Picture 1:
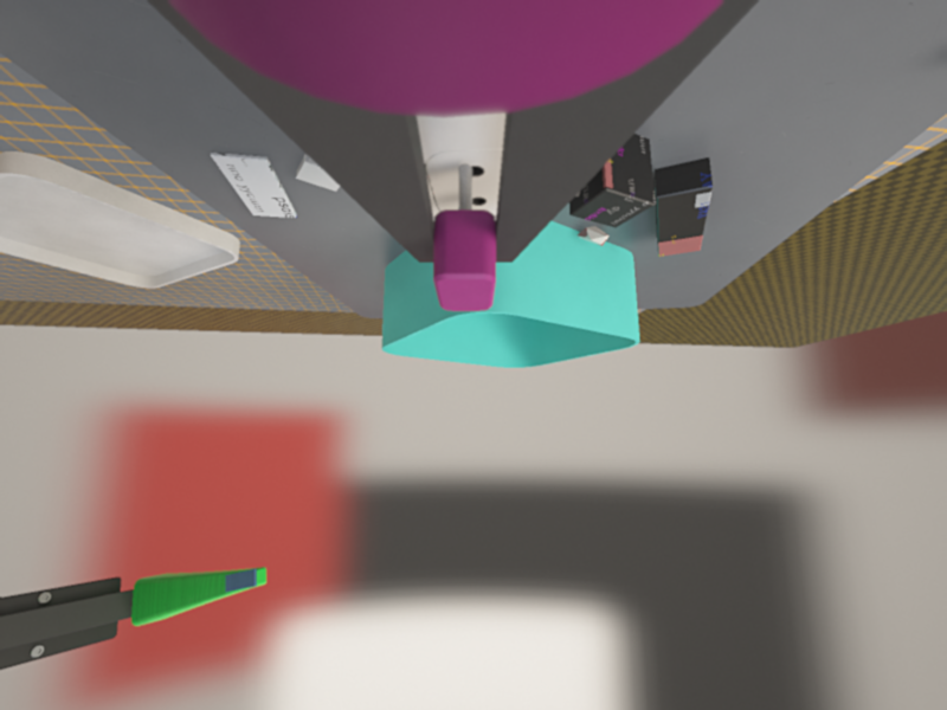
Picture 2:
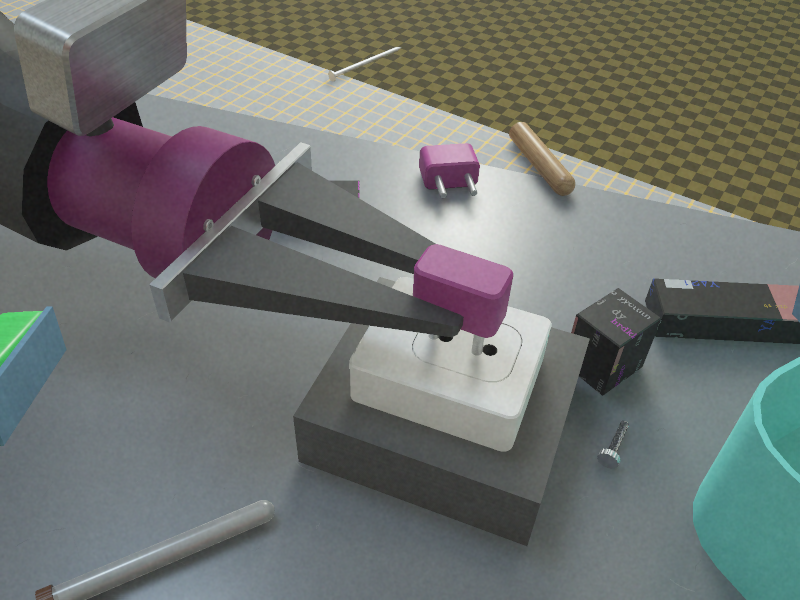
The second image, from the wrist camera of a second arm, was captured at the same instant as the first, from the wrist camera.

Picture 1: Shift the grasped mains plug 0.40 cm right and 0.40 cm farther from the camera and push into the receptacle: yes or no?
No. Twist the grasped mains plug 4.0° counterclockwise, as seen from its back end. Then make that move, and push it straight in.
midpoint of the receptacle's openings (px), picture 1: (477, 187)
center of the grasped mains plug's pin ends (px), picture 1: (465, 183)
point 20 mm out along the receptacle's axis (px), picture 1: (477, 238)
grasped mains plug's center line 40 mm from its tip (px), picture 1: (465, 292)
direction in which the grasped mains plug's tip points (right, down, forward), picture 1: [0.00, -0.98, 0.19]
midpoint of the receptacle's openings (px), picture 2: (467, 343)
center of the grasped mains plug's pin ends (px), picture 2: (454, 344)
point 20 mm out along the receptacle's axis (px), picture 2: (472, 308)
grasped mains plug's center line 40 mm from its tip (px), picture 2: (463, 271)
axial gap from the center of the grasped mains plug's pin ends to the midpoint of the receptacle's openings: 0.11 cm
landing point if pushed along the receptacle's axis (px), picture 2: (454, 346)
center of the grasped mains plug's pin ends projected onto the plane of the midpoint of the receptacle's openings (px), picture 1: (465, 180)
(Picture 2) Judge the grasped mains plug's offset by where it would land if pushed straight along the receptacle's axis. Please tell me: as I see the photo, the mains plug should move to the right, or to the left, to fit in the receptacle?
To the right
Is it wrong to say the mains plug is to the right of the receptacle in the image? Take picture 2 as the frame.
Yes
